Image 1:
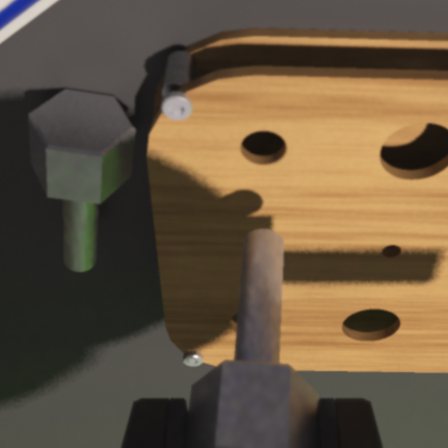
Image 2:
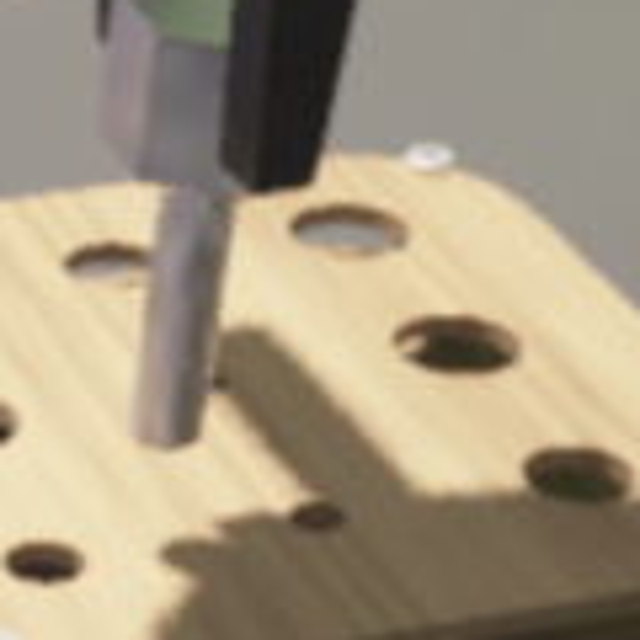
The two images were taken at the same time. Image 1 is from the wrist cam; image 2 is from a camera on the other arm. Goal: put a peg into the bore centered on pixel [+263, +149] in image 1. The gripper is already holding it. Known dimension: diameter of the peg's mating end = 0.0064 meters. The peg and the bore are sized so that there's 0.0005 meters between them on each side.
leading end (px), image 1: (264, 238)
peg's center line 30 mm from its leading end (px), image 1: (253, 417)
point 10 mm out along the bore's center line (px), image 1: (263, 194)
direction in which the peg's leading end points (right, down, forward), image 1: [0.06, -0.75, 0.66]
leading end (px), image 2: (164, 437)
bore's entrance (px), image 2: (44, 561)
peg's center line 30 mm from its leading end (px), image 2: (213, 98)
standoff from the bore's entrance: 9.9 mm
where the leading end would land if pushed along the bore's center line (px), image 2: (156, 540)
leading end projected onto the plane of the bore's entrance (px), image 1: (263, 193)

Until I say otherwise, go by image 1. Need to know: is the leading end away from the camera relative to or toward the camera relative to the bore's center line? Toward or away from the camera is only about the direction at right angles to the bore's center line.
away

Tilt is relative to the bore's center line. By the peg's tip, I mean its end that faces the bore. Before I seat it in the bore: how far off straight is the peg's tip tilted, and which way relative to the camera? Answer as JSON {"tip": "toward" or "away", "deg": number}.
{"tip": "toward", "deg": 2}

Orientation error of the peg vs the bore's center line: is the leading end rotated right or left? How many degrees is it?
right, 3 degrees

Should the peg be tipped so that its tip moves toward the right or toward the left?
Its tip should move toward the left.

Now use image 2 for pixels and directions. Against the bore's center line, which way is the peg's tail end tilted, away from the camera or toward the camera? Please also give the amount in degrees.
toward, 2 degrees
